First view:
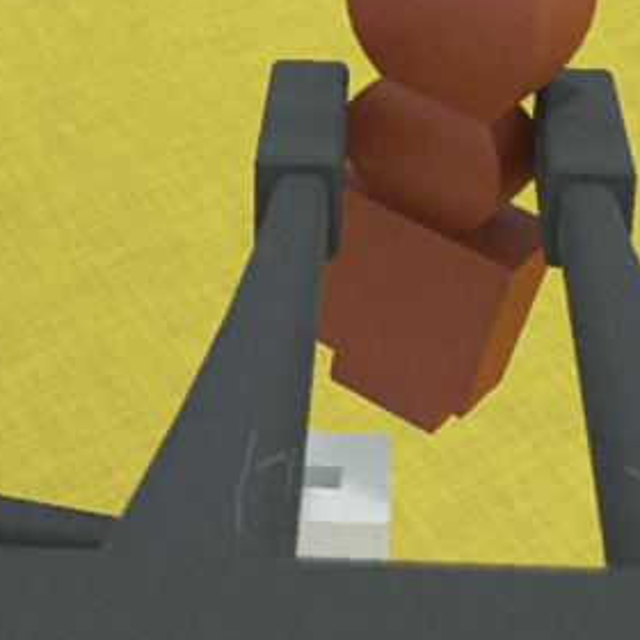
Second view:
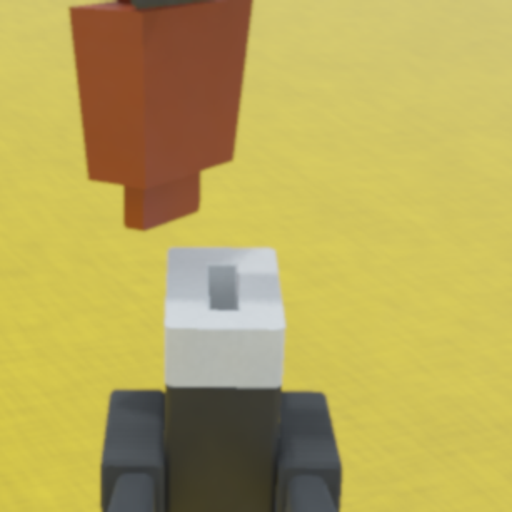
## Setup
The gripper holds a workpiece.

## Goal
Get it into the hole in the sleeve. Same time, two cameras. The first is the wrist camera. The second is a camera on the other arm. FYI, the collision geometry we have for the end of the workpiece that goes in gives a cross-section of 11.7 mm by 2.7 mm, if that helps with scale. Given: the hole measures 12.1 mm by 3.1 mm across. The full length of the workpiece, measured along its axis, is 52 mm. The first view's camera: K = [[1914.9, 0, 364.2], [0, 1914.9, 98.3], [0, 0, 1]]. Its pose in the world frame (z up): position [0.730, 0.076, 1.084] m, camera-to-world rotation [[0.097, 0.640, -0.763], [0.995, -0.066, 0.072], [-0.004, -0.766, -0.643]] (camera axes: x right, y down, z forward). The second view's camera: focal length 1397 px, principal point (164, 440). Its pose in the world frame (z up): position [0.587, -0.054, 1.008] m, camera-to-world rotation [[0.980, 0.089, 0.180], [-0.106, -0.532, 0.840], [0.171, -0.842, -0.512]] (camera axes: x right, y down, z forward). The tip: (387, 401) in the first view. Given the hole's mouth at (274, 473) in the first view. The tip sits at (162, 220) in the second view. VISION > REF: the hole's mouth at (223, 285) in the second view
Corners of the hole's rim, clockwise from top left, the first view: (209, 459), (341, 464), (340, 487), (205, 482)
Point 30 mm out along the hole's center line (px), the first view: (272, 196)
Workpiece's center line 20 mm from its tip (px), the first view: (423, 225)
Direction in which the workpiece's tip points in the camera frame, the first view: [-0.15, 0.85, 0.51]
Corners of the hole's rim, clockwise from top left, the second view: (208, 263), (236, 263), (239, 310), (209, 309)
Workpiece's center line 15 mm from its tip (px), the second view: (164, 81)
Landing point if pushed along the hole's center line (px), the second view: (162, 248)
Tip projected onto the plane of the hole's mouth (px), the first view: (386, 429)
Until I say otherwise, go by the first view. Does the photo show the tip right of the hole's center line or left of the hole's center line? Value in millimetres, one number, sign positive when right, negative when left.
10.3
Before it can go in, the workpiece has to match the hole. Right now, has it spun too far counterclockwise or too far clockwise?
clockwise
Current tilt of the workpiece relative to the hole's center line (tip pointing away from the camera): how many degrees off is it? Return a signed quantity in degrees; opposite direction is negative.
1
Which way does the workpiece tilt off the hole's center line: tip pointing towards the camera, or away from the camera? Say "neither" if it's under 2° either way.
neither
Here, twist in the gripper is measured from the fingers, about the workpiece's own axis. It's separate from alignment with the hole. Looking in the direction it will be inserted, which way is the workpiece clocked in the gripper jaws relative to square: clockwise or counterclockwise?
Clockwise
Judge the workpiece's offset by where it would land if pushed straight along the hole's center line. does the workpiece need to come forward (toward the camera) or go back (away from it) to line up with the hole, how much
forward, 6.3 mm
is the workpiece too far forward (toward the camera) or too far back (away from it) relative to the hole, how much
too far back, 6.3 mm
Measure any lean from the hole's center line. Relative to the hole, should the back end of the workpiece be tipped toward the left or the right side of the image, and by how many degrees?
Toward the left side, 8 degrees
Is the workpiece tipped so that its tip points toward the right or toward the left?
Its tip points toward the left.
